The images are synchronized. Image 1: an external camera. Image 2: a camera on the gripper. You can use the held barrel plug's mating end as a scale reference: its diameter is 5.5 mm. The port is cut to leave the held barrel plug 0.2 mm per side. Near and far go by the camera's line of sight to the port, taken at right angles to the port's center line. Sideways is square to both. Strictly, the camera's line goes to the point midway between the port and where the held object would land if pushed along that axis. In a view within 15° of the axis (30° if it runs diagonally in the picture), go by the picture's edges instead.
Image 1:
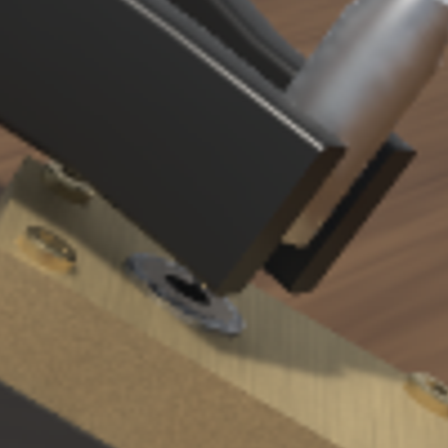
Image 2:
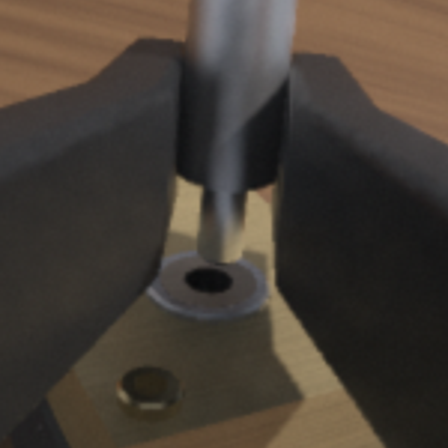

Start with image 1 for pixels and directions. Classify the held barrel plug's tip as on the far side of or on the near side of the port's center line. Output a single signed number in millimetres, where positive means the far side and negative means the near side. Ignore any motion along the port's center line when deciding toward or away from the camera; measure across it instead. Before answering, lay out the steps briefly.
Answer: Image 1: tip at (206, 287), port at (187, 289)
Image 2: tip at (218, 258), port at (208, 280)
Let g be the gap along the axis, d the offset away from image 1's camera, and s the offset to the right in image 1
s ≈ 1.7 mm
In image 1 it looks 1.3 mm out along the axis: 0.96 g + 0.28 d = 1.3
In image 2 it looks 1.0 mm across the axis (right is positive): -0.93 d - 0.36 s = 1.0
Solving: g = 1.9 mm, d = -1.7 mm
Answer: -1.7
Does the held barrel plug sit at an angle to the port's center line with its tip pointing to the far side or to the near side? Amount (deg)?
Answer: Far side, 1°
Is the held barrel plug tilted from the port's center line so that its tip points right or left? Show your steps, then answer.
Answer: Tip at (206, 287)
30 mm back along its center line: (362, 78)
If it were straight, that would be at (347, 67)
The difference has a component of 17.8 px right
At about 9.43 px/mm, that's 17.8 / 9.43 = 1.9 mm
Its rear end leans asin(1.9 / 30) = 4° that way, so its tip points left
Answer: Left
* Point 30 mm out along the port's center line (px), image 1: (326, 71)
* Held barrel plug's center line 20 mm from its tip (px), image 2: (233, 97)
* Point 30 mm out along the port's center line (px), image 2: (230, 35)
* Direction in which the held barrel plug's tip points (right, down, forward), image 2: [-0.11, 0.94, 0.32]
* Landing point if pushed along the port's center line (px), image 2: (217, 271)
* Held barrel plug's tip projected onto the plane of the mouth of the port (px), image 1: (198, 301)
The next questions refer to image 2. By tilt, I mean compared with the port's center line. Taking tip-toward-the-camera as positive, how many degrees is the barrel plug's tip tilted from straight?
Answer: 4 degrees
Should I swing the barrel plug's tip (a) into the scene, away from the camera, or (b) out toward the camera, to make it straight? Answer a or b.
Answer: a
